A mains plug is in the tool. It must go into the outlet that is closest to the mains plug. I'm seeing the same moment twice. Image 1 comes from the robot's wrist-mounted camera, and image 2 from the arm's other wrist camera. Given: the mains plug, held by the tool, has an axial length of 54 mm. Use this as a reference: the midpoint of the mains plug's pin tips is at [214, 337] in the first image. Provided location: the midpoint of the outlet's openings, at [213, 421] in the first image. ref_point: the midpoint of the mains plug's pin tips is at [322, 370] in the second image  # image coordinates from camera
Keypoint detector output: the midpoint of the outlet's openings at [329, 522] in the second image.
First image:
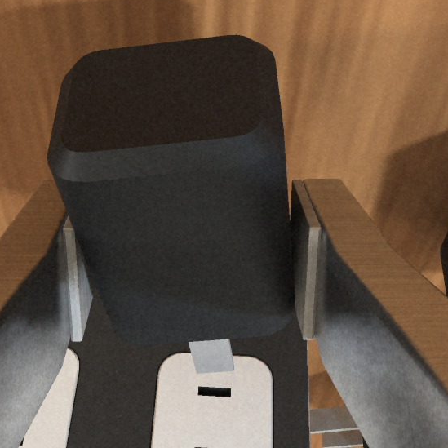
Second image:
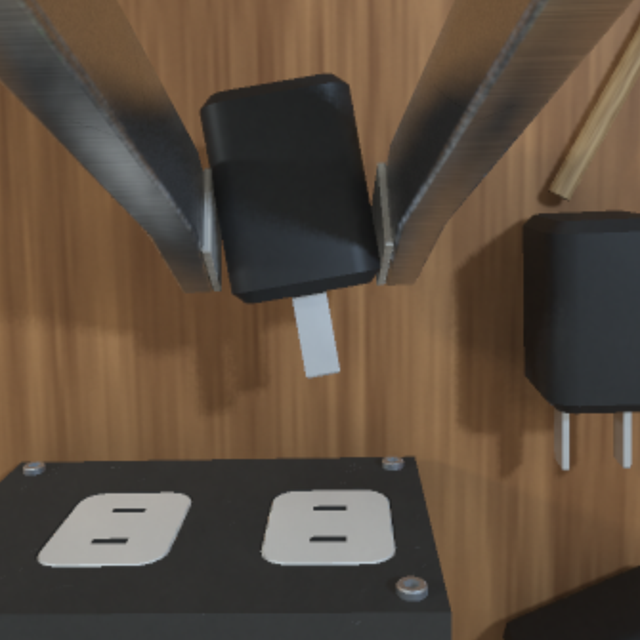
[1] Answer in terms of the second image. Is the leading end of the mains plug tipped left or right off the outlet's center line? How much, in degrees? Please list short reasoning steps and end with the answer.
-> Leading end at [322, 370]
50 mm back along its center line: [277, 114]
If it were straight, that would be at [313, 106]
The difference has a component of 37.2 px left
At about 5.31 px/mm, that's 37.2 / 5.31 = 7.0 mm
Its rear end leans asin(7.0 / 50) = 8° that way, so its leading end points right
So: 8° right
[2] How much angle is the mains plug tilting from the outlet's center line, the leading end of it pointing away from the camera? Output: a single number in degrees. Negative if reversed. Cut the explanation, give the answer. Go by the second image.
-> -6
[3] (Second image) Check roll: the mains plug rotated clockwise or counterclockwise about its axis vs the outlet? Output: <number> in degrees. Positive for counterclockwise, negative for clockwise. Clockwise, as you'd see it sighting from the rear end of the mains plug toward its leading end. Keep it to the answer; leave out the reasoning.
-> 4
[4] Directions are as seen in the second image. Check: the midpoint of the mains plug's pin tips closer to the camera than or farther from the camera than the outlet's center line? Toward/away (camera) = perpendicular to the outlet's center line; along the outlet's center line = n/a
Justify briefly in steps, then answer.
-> The second image: leading end at [322, 370], outlet at [329, 522]
The first image: leading end at [214, 337], outlet at [213, 421]
Let g be the gap along the axis, d the offset away from the second image's camera, and s the offset to the right in the second image
s ≈ -0.3 mm
In the second image it looks 27.9 mm out along the axis: 0.9 g + 0.44 d = 27.9
In the first image it looks 14.0 mm out along the axis: 0.35 g + 0.94 d + 0.04 s = 14.0
Solving: g = 29.0 mm, d = 4.1 mm
So: Farther
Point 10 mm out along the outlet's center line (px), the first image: [214, 402]
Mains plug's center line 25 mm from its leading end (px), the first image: [195, 244]
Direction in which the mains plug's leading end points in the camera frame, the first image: [0.14, 0.67, 0.73]
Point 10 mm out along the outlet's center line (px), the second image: [327, 473]
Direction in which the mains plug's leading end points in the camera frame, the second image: [0.17, 0.98, 0.01]
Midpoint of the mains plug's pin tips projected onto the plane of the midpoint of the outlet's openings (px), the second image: [327, 513]
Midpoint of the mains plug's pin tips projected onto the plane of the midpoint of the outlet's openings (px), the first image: [211, 402]
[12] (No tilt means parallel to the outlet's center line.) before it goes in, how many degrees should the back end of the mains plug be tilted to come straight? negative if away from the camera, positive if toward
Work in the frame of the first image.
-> +6°
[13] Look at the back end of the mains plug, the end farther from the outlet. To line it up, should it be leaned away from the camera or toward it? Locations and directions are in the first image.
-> Toward it
